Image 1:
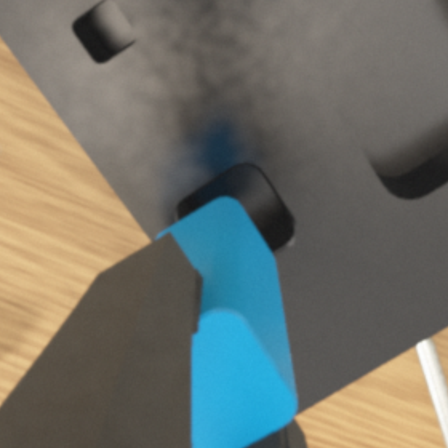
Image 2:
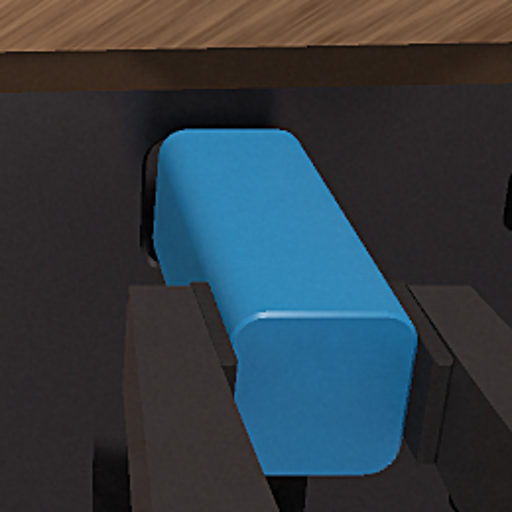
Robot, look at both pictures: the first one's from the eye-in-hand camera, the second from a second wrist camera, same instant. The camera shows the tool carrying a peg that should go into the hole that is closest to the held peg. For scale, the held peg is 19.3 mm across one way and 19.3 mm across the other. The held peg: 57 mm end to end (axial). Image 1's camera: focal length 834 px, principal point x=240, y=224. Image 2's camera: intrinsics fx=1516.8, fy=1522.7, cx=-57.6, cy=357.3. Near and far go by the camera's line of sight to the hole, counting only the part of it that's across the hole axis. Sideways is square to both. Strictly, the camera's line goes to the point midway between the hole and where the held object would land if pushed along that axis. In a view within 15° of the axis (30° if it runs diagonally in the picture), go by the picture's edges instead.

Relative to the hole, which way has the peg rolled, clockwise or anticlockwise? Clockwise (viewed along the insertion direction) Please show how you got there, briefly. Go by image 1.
Across its tip, its midline runs from x=176, y=278 to x=255, y=231
Matched to the hole, that would run from x=176, y=279 to x=254, y=230
So it's rolled about 2° clockwise
Final answer: Clockwise
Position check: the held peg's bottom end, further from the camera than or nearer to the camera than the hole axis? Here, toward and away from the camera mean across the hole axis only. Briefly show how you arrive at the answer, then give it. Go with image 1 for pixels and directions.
Image 1: tip at x=215, y=255, hole at x=236, y=223
Image 2: tip at x=225, y=196, hole at x=214, y=203
Let g be the gap along the axis, d the offset away from image 1's camera, and s the offset to the right in image 1
s ≈ -4.6 mm
In image 1 it looks 5.9 mm out along the axis: 0.31 g + 0.95 d + 0.04 s = 5.9
In image 2 it looks -0.5 mm out along the axis: 0.39 g - 0.71 d + 0.59 s = -0.5
Solving: g = 10.9 mm, d = 2.9 mm
Final answer: Further
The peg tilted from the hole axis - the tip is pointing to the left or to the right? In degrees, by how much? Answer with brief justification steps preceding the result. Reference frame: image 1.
Tip at x=215, y=255
50 mm back along its center line: x=209, y=368
If it were straight, that would be at x=216, y=378
The difference has a component of 6.7 px to the left
At about 7.17 px/mm, that's 6.7 / 7.17 = 0.9 mm
Its tail end leans asin(0.9 / 50) = 1° that way, so its tip points to the right
Final answer: Right, 1°
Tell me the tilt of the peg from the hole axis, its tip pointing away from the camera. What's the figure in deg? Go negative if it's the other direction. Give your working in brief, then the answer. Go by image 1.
If it were straight, the peg would be seen about 20° from end-on
It's seen about 18° from end-on
Its tail end leans 20 - 18 = 2° nearer to the camera, so its tip points further from the camera
Final answer: 2
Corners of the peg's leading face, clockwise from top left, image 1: x=150, y=240, x=230, y=192, x=279, y=269, x=200, y=315
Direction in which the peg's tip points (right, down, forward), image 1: [-0.01, -0.28, 0.96]
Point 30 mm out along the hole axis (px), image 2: x=243, y=290
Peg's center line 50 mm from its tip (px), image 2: x=302, y=364
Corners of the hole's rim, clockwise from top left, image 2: x=147, y=138, x=289, y=136, x=279, y=266, x=143, y=267
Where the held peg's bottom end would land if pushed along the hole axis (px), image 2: x=215, y=168
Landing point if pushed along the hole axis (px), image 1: x=215, y=237
